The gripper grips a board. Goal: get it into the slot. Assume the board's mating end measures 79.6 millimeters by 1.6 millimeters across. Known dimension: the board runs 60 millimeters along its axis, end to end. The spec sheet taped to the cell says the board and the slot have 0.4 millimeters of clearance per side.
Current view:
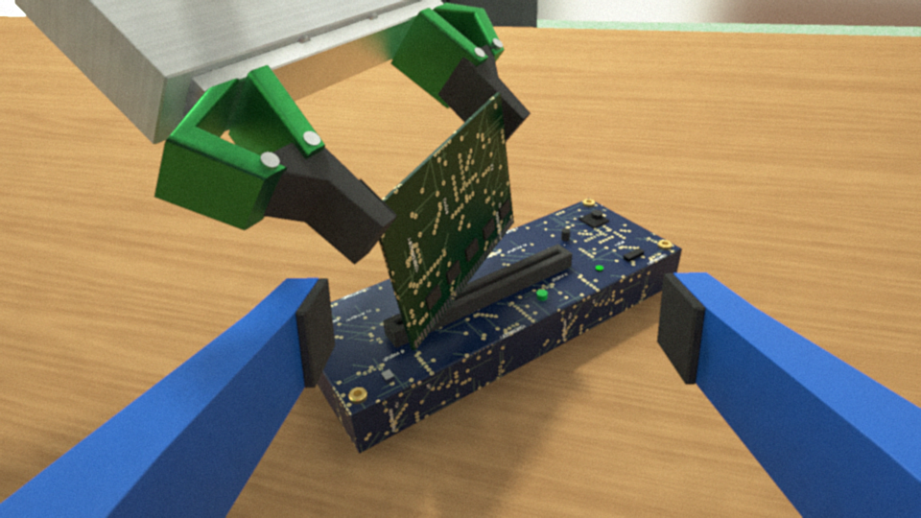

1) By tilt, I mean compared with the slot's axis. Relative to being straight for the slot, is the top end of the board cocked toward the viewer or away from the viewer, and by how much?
Toward the viewer, 5°
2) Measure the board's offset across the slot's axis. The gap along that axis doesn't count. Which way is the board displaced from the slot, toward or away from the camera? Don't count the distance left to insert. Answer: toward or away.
toward
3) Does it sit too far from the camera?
No.
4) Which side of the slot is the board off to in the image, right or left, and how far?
Left, 6.2 mm
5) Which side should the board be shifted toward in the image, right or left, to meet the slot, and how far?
Right, 6.2 mm
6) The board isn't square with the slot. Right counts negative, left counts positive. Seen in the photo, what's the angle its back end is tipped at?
6°
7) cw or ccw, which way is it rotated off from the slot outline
ccw
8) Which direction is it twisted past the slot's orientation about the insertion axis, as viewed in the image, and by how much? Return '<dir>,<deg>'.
counterclockwise,26
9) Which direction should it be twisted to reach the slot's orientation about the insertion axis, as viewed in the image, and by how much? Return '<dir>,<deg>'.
clockwise,26
